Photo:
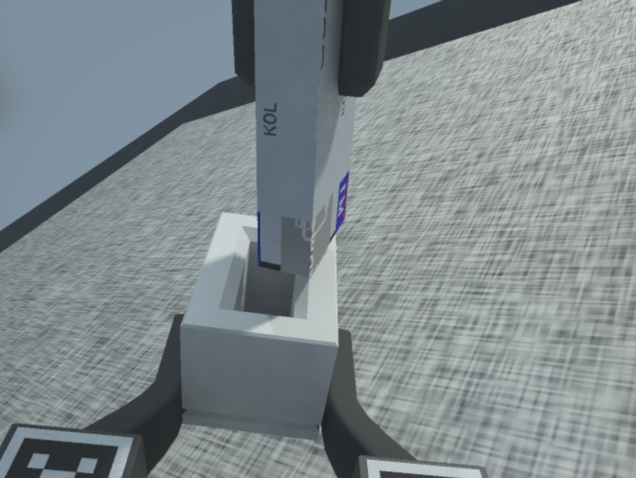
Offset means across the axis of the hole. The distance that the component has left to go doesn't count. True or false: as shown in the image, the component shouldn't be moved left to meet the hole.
False

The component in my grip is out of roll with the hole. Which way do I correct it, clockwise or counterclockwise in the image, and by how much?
Counterclockwise, by 17°.

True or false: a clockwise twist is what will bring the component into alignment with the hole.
False

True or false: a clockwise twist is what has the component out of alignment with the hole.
True

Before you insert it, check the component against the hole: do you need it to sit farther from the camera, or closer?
Closer

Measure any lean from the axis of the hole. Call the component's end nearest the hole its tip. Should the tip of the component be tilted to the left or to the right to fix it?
The tip should be tilted to the left.

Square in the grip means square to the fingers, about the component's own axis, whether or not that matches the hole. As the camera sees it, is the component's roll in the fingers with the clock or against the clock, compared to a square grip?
with the clock
